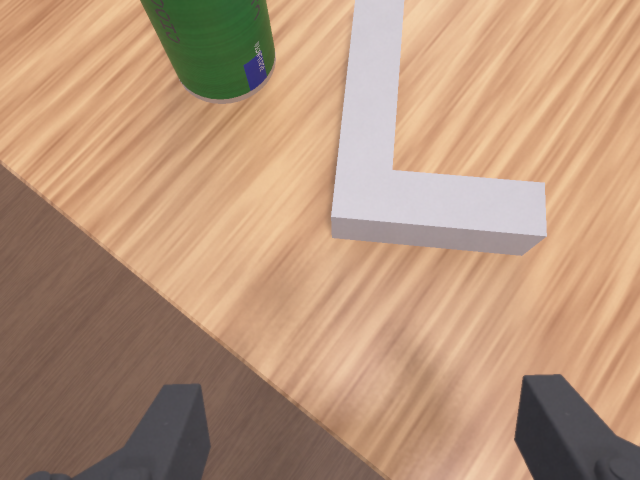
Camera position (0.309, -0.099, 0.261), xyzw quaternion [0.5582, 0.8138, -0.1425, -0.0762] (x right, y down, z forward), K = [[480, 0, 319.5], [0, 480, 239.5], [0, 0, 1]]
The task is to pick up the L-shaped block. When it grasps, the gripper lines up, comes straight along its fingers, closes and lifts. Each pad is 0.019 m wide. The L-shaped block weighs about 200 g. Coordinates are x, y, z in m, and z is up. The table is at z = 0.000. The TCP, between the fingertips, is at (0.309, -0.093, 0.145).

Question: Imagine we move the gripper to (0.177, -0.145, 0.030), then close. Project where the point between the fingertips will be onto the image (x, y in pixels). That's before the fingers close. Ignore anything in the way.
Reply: (344, 132)

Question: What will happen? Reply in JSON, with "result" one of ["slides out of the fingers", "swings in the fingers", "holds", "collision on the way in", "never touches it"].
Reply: {"result": "holds"}
